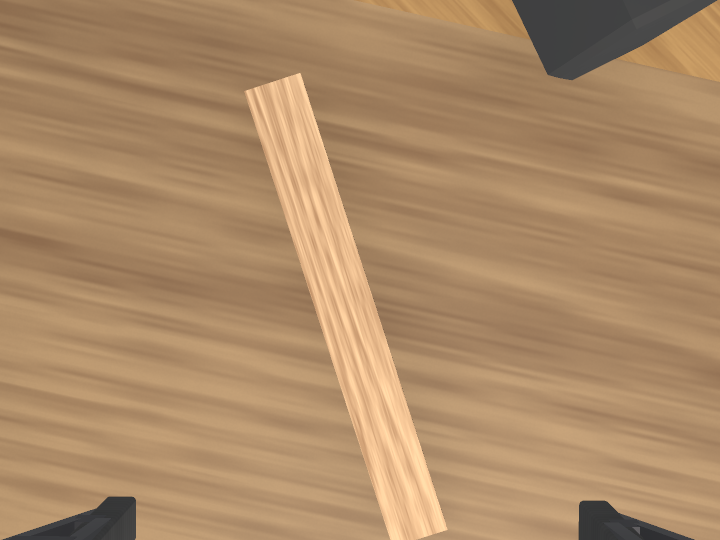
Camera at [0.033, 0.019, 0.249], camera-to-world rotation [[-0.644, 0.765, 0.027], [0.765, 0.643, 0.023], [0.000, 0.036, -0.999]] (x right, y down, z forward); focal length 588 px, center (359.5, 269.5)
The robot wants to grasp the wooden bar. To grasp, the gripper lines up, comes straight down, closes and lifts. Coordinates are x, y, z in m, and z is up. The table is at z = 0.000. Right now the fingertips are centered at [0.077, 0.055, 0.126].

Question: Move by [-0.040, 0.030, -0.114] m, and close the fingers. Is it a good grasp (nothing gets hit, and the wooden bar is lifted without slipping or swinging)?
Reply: No

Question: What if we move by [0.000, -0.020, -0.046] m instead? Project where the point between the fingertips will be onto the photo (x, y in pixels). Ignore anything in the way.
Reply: [303, 402]

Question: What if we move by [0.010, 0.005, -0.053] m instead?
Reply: [349, 473]

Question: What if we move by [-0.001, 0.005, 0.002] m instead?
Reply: [377, 535]

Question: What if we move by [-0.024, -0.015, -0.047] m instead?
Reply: [370, 348]

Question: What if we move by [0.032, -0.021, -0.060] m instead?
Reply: [242, 466]

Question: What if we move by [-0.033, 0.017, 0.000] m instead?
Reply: [519, 453]

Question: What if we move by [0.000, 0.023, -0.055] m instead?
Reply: [417, 486]
